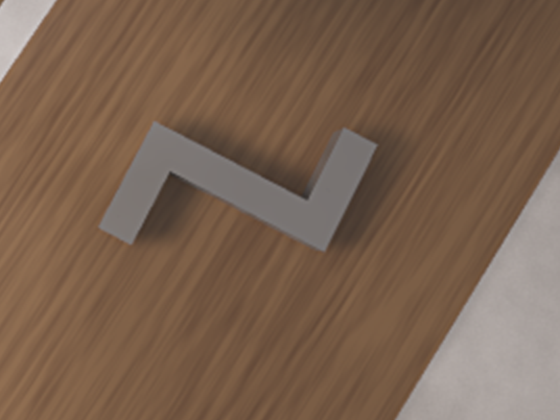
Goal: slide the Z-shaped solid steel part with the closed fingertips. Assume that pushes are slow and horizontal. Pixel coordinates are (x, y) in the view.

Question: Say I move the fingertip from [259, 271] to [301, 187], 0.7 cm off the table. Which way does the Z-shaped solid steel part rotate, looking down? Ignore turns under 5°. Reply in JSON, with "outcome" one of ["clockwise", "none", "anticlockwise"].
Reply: {"outcome": "anticlockwise"}
